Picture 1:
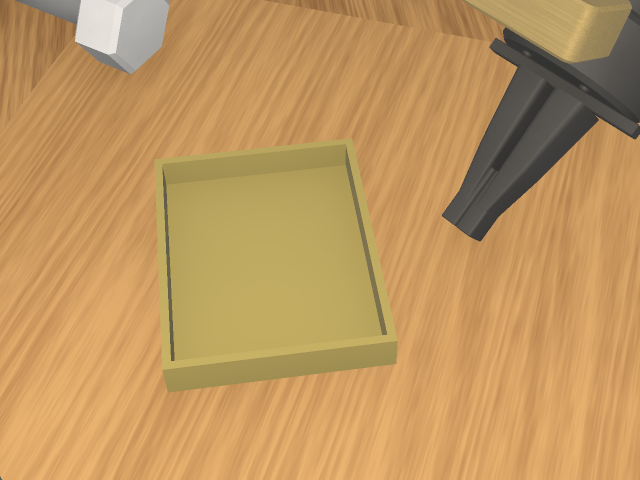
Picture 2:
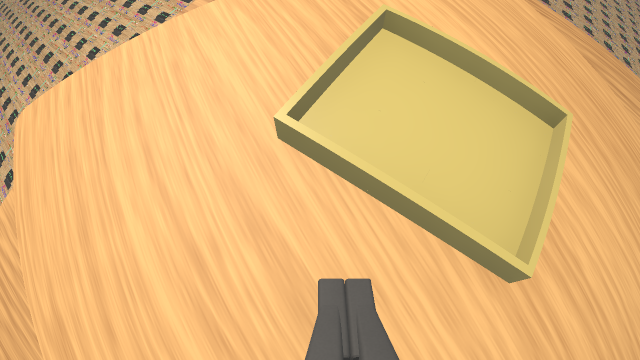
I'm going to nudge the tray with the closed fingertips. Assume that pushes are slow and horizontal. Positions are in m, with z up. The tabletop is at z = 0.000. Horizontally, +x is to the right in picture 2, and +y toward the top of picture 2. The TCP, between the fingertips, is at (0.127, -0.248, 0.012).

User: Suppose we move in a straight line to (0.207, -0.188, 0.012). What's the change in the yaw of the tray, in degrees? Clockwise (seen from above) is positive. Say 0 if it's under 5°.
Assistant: -34

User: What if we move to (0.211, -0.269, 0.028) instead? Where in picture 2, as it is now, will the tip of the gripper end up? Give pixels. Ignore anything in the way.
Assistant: (556, 323)

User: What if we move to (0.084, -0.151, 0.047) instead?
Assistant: (238, 34)

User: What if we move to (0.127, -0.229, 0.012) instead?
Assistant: (342, 245)

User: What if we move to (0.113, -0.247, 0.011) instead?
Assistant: (306, 290)
